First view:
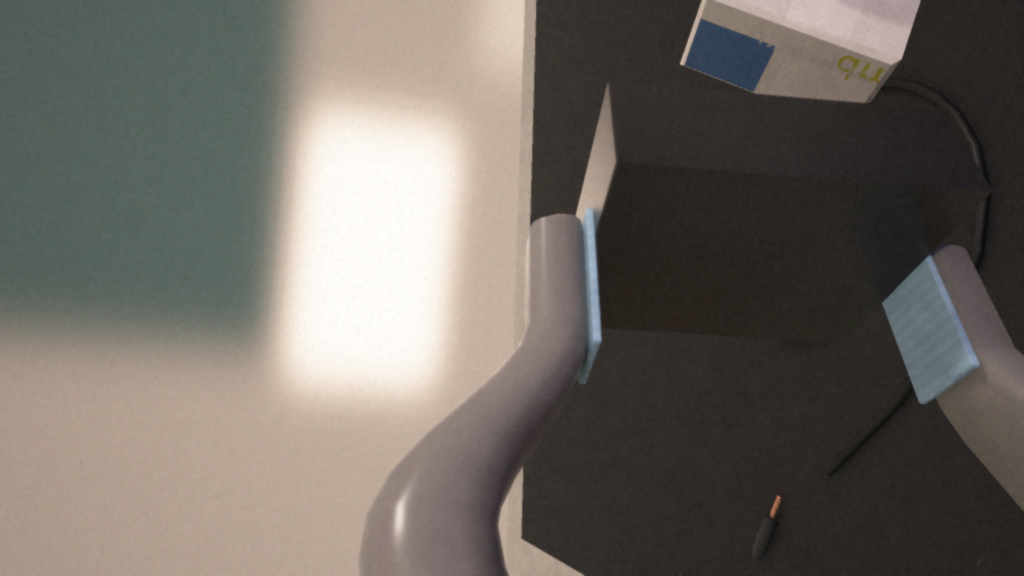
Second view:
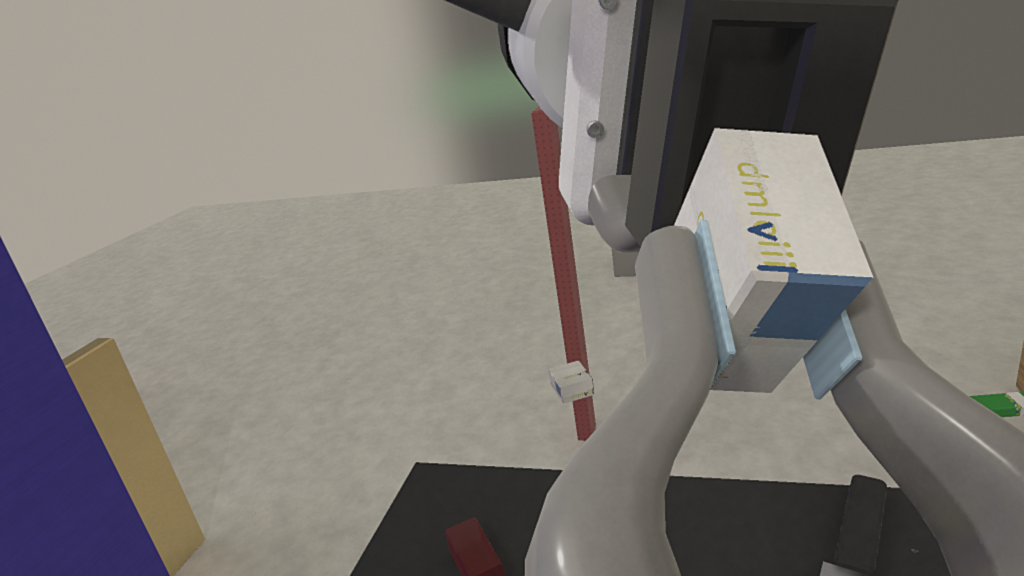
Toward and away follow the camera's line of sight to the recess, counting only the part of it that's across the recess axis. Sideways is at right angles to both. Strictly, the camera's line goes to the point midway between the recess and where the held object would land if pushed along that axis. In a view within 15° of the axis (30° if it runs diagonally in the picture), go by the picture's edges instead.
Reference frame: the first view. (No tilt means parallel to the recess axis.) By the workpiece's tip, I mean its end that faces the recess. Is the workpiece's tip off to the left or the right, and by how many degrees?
The left, 25.6°
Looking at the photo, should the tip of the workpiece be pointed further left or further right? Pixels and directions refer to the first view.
It should be pointed further right.
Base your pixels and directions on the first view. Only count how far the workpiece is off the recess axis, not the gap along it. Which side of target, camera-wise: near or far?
Near.
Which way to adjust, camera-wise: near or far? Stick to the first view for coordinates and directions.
Far.
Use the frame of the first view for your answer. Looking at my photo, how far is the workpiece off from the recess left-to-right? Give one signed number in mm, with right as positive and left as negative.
+12 mm
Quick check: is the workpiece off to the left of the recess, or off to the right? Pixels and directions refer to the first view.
It's off to the right.
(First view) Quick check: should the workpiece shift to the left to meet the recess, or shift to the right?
It should shift to the left.
